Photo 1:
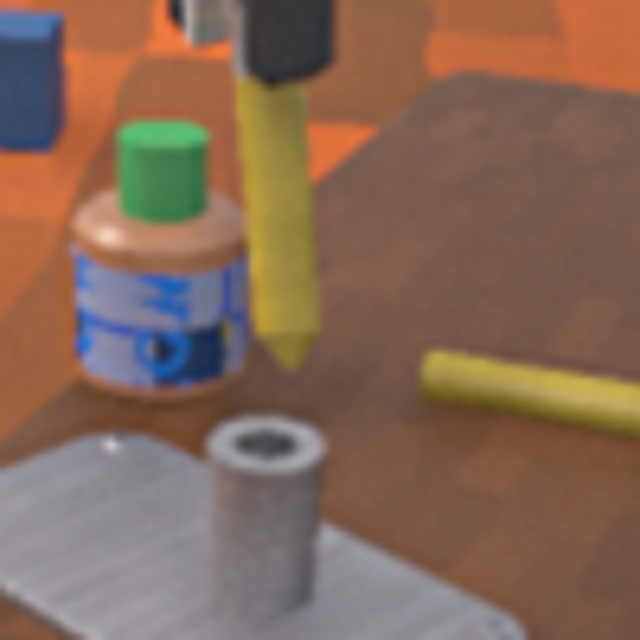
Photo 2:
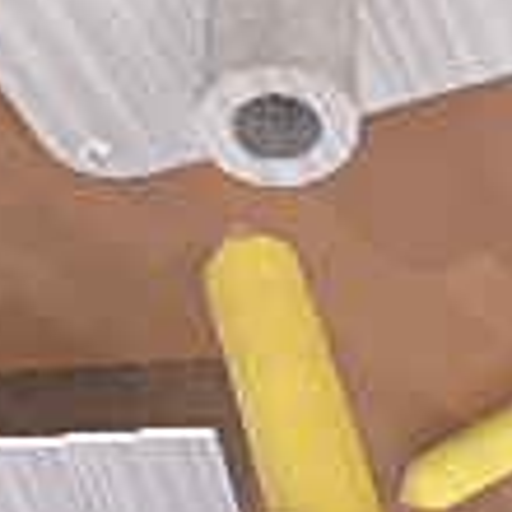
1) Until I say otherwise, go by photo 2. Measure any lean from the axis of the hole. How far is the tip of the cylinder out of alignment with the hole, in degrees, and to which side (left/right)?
15 degrees, left
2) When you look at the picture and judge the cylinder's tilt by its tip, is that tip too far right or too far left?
The tip is too far left.
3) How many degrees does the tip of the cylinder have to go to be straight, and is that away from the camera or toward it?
2°, toward the camera
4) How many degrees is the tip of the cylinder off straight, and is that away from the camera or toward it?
2°, away from the camera
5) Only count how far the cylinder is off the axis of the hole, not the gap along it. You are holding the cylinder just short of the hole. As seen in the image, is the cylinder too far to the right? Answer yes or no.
No
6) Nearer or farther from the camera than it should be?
farther
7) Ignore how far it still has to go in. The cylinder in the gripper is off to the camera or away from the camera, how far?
Away from the camera, 1.6 mm.
